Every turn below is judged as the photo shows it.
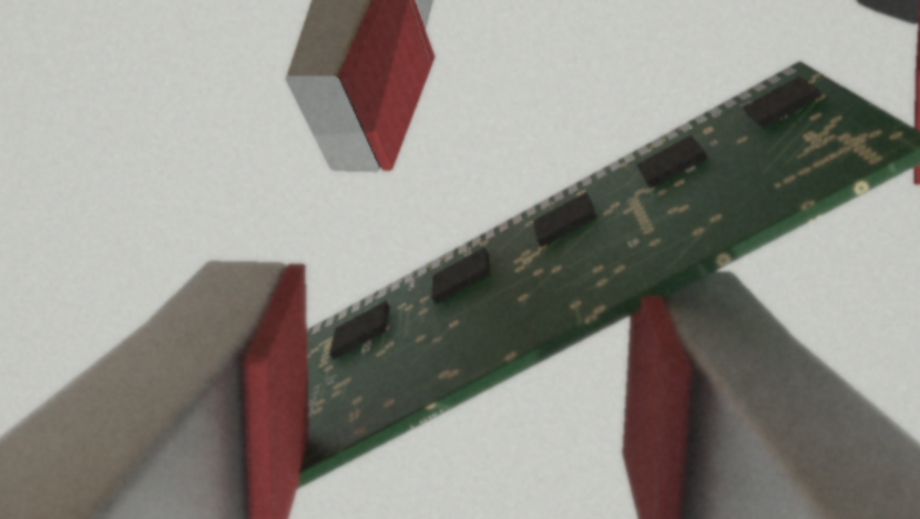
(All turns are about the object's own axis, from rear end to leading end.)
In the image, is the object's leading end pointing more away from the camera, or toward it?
Away
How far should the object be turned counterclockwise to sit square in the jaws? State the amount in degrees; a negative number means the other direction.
-31
